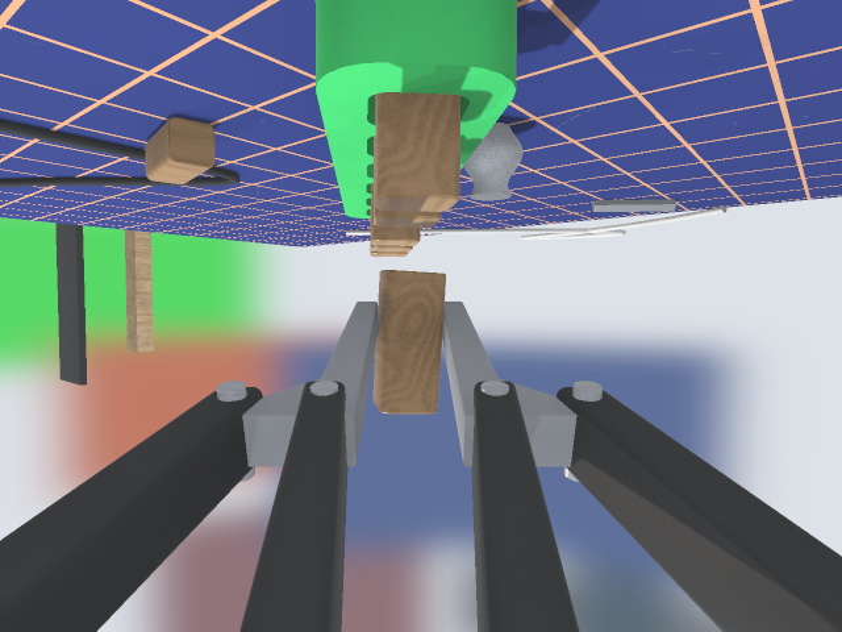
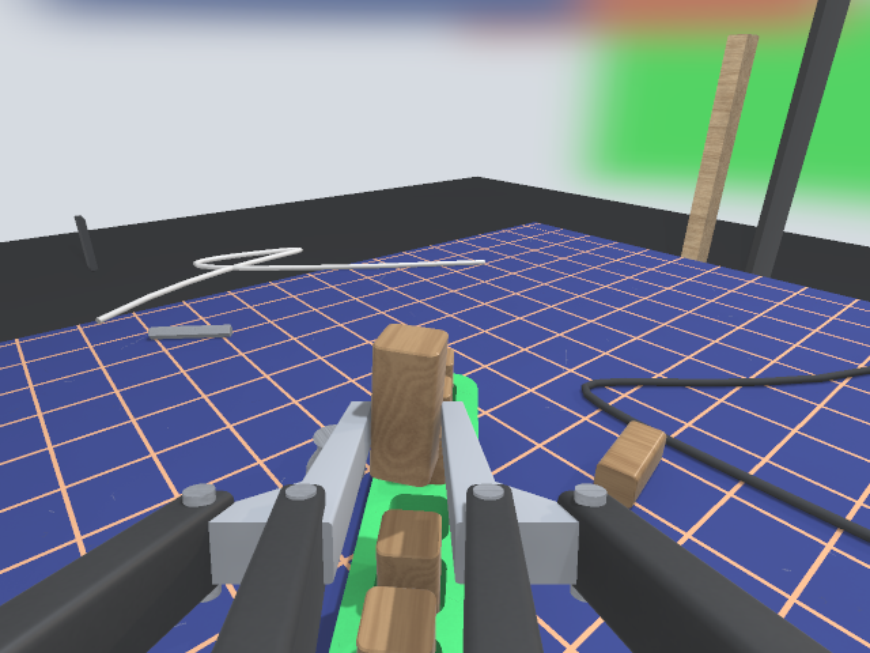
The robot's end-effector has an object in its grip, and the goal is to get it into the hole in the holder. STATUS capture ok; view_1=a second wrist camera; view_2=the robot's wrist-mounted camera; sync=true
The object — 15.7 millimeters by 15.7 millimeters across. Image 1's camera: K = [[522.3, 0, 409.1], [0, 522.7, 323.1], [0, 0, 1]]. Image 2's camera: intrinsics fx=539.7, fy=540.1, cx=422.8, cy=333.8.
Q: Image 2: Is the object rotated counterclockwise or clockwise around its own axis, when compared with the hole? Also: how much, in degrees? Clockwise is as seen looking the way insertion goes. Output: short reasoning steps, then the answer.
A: Across its tip, its midline runs from (377, 460) to (432, 470)
Matched to the hole, that would run from (376, 462) to (432, 468)
So it's rolled about 8° clockwise
Final answer: clockwise, 8°

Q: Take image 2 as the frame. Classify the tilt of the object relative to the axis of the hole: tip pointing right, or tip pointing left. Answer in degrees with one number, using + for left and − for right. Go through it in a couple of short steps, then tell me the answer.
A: Tip at (404, 465)
30 mm back along its center line: (410, 363)
If it were straight, that would be at (403, 364)
The difference has a component of 7.1 px right
At about 4.16 px/mm, that's 7.1 / 4.16 = 1.7 mm
Its tail end leans asin(1.7 / 30) = 3° that way, so its tip points left
Final answer: 3

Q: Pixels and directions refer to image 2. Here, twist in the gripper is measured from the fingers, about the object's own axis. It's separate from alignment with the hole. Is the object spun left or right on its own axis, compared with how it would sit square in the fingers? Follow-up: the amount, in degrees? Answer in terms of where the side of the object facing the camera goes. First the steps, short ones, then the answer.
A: Across its tip, its midline runs from (377, 460) to (432, 470)
Square in the fingers, that would run from (376, 464) to (432, 466)
So it's rolled about 13° left
Final answer: left, 13°

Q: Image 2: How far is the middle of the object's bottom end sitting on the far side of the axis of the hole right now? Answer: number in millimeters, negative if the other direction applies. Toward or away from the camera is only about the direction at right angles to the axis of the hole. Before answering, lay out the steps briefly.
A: Image 2: tip at (404, 465), hole at (418, 516)
Image 1: tip at (412, 271), hole at (399, 171)
Let g be the gap along the axis, d the offset away from image 2's camera, and s the offset to the right in image 2
s ≈ -3.8 mm
In image 2 it looks 12.7 mm out along the axis: 0.72 g + 0.69 d + 0.01 s = 12.7
In image 1 it looks 25.6 mm out along the axis: 0.97 g + 0.23 d + 0.01 s = 25.6
Solving: g = 29.3 mm, d = -12.1 mm
Final answer: -12.1

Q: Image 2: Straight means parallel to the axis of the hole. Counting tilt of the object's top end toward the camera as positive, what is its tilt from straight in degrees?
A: -2°

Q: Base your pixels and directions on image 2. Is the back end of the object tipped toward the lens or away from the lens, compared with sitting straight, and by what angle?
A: Away from the lens, 2°

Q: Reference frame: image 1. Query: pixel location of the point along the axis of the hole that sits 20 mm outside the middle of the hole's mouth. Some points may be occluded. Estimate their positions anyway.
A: (399, 241)

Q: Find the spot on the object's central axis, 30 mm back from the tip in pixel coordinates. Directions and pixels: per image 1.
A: (405, 382)

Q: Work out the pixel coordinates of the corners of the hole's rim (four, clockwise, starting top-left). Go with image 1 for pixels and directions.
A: (366, 162), (437, 164), (428, 180), (366, 178)

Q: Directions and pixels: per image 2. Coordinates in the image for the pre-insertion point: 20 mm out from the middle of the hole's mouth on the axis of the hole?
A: (418, 463)

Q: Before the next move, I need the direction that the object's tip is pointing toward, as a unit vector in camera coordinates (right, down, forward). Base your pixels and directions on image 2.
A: [-0.06, 0.92, 0.40]

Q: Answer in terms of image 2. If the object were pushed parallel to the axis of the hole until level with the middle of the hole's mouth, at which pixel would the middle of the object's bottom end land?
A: (405, 547)

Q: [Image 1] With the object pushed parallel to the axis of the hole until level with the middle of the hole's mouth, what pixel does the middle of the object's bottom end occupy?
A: (412, 160)

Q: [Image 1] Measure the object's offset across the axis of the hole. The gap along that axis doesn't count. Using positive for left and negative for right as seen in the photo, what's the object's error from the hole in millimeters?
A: -3.5 mm

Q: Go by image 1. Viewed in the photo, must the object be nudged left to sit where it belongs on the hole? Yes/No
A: Yes
